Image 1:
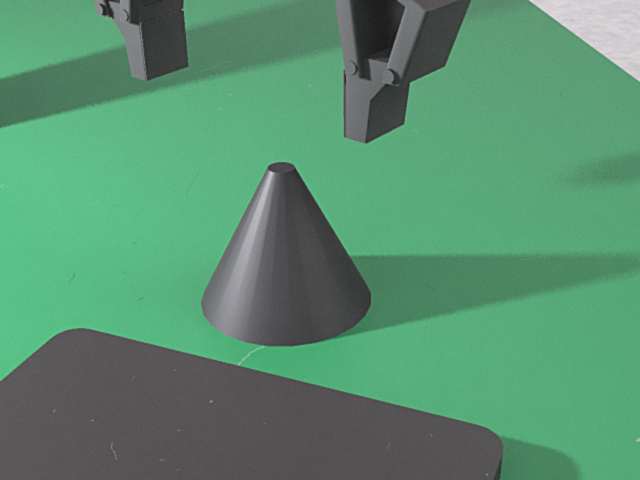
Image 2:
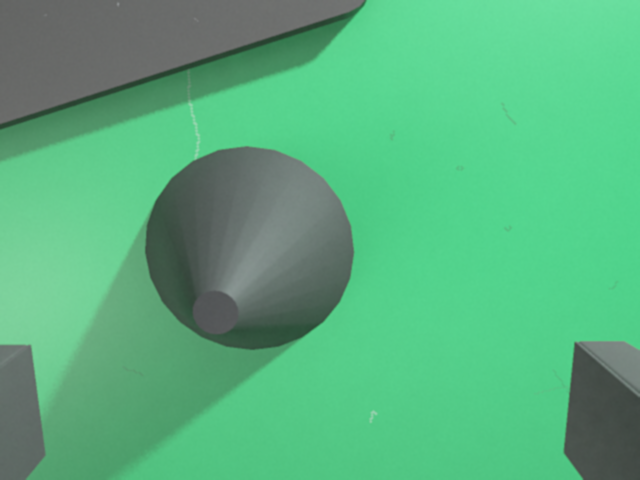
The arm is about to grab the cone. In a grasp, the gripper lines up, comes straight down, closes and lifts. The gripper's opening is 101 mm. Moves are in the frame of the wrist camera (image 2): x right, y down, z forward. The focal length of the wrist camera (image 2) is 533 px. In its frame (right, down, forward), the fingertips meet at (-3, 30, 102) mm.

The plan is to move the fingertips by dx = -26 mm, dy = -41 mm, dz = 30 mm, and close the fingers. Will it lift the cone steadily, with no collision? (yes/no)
no

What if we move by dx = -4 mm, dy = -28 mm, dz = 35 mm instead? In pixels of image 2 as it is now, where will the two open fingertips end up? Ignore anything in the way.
(96, 250) and (490, 248)

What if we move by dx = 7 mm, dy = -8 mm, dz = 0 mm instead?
(73, 358) and (603, 355)

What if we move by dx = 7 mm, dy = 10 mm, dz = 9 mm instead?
(93, 437) and (580, 434)
